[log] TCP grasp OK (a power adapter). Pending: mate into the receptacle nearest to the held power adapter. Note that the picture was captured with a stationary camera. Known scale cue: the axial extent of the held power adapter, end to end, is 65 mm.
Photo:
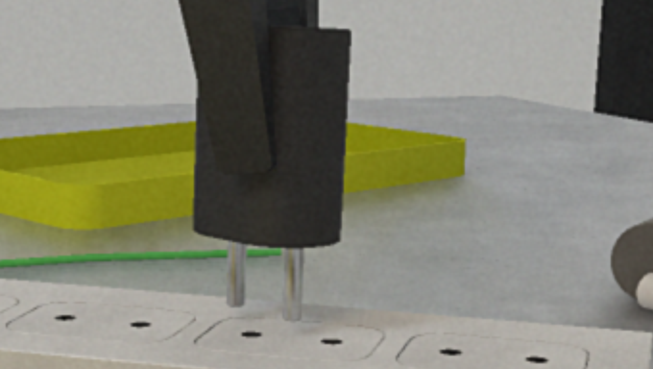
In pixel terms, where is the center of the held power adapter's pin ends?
(262, 312)
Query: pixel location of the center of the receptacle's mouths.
(291, 338)
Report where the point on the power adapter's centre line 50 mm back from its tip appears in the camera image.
(271, 95)
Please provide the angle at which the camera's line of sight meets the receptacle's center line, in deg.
75.1 degrees
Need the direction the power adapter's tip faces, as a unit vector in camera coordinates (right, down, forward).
[-0.04, 0.97, 0.23]
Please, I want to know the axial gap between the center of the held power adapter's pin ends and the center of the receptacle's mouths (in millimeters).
3.3 mm
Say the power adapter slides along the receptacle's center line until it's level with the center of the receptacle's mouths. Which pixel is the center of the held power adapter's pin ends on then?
(262, 326)
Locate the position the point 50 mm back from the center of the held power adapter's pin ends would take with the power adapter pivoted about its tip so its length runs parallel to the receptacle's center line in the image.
(266, 96)
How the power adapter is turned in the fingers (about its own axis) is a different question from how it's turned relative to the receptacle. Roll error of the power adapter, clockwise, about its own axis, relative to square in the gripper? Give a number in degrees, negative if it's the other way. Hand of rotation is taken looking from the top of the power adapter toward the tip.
30.1
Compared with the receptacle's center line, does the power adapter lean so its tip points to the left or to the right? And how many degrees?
left, 1.3 degrees
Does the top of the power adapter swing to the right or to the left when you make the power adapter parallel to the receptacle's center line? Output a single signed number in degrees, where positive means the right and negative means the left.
-1.3
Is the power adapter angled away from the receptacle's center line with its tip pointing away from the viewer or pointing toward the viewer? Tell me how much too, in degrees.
toward, 2.4 degrees
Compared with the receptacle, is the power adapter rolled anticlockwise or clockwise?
clockwise
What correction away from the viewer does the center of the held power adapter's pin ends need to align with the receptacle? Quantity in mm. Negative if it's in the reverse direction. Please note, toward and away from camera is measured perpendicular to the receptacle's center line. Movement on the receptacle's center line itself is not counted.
-9.9
